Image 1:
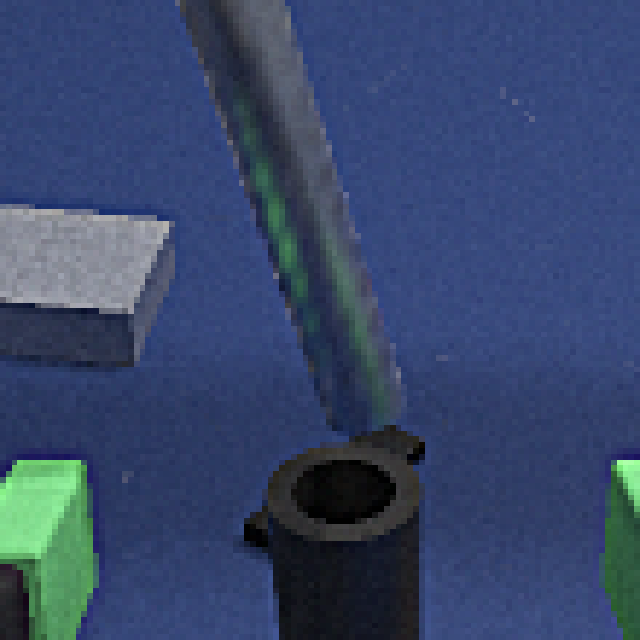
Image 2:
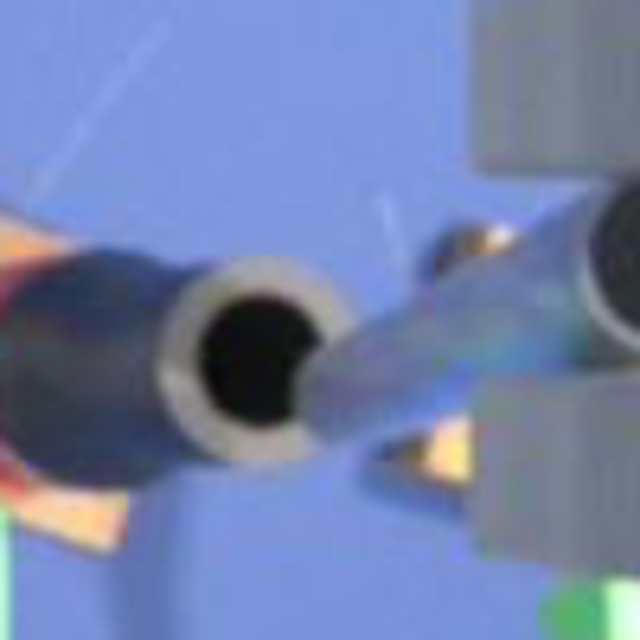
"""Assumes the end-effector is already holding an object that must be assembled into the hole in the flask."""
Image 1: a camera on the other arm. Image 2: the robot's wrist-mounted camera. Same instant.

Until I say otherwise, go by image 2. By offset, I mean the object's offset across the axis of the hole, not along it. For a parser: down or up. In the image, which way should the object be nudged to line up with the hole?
up

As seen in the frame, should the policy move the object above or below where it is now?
Above

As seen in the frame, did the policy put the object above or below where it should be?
Below

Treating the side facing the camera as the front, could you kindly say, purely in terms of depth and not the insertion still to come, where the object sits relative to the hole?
Behind it

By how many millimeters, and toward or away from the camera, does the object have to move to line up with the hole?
2.7 mm toward the camera.

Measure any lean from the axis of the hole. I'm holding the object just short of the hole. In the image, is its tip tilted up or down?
Down

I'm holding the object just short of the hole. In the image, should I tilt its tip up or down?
Up

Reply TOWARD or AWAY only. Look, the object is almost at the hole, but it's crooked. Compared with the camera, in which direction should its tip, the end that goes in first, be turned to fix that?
TOWARD

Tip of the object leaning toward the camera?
No

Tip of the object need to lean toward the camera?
Yes
